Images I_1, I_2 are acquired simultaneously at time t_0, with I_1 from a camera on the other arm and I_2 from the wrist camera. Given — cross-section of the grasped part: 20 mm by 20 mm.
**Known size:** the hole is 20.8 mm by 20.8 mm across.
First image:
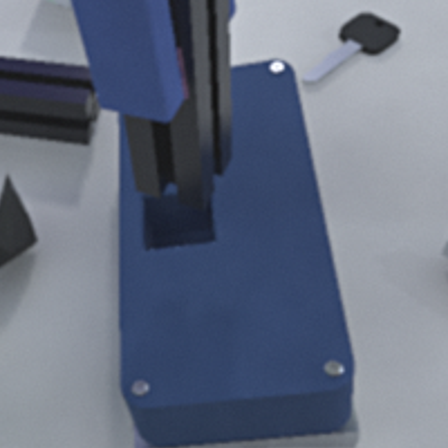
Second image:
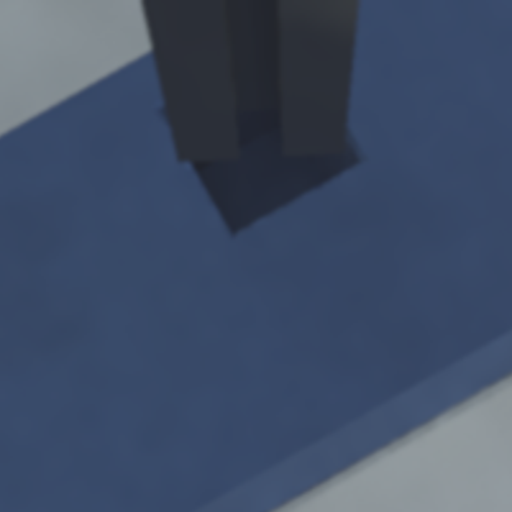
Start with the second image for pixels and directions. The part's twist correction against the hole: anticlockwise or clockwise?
The twist correction is anticlockwise.

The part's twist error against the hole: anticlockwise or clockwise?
The twist error is clockwise.

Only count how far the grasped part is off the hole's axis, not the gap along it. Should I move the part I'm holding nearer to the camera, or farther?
I should move it farther.

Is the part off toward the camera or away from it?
toward

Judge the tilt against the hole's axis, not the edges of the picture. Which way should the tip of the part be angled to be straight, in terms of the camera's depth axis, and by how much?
Toward the camera, 4.8°
